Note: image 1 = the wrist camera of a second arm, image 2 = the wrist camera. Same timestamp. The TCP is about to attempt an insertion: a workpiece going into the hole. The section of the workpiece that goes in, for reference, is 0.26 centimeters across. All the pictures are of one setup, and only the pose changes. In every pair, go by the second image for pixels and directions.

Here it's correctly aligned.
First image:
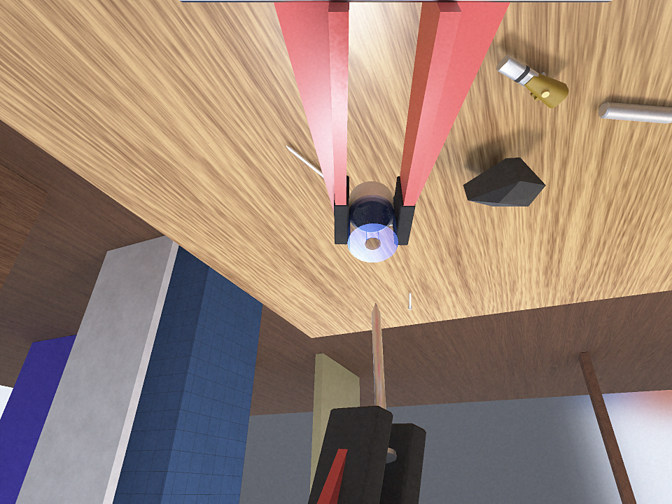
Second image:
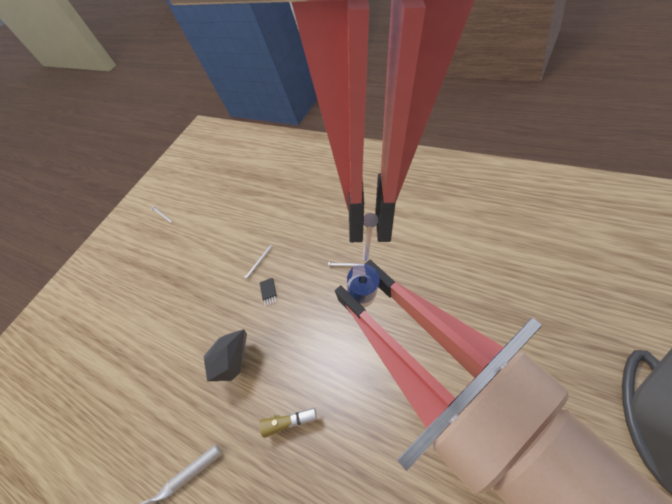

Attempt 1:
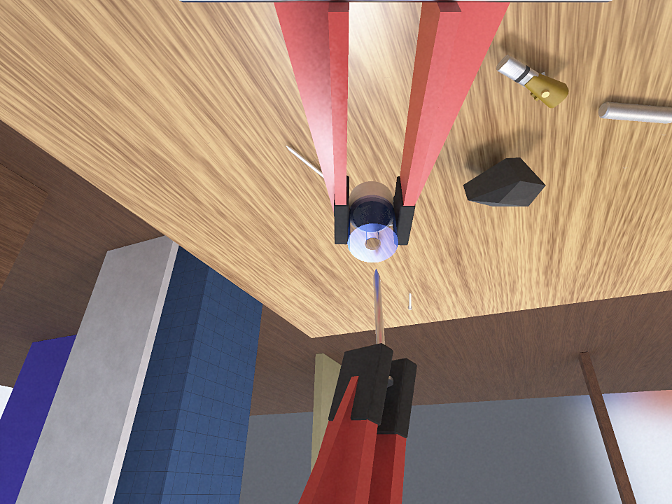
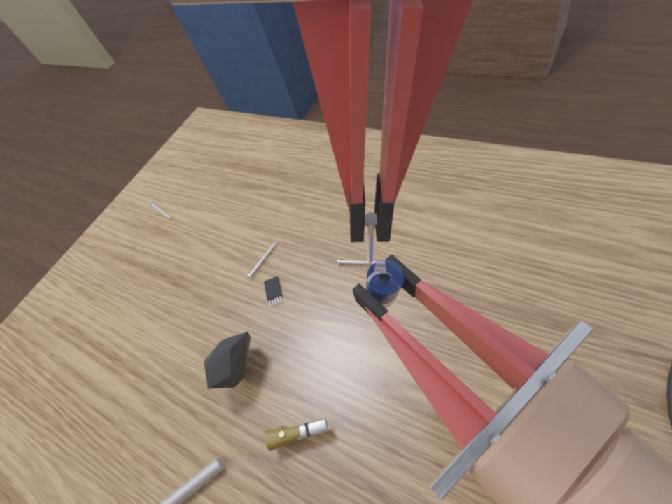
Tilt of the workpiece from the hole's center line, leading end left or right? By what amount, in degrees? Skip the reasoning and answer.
Right, 3.0 degrees

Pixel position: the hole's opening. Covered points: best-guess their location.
(385, 276)

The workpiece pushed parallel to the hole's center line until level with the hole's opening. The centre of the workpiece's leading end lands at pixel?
(369, 265)

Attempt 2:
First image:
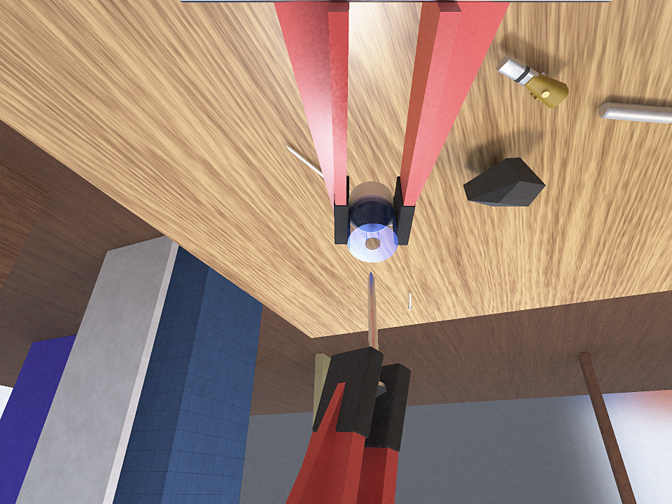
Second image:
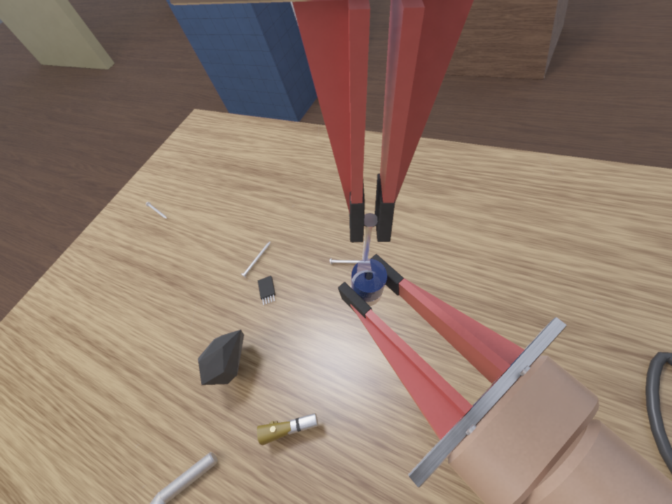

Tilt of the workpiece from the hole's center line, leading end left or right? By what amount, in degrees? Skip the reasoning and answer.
0.0 degrees

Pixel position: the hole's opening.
(369, 275)

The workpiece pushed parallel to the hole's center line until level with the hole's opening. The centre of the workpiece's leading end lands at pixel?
(363, 268)
